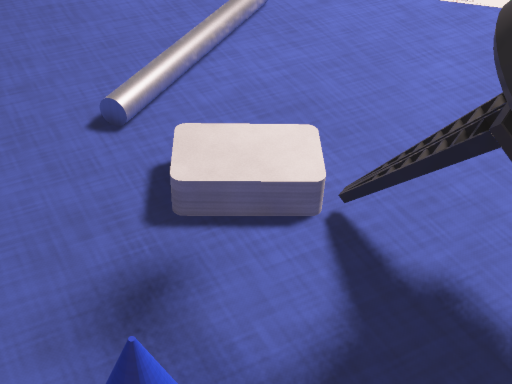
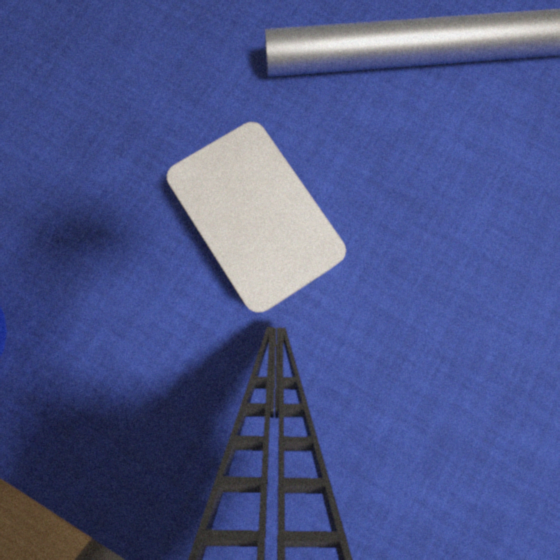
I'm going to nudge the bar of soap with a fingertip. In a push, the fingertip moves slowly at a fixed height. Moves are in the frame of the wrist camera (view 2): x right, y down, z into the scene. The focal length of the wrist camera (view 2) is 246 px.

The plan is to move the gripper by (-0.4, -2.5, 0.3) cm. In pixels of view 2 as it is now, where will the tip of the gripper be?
(268, 280)

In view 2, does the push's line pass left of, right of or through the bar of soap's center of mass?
Through it

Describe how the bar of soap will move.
It slides along with almost no turn.
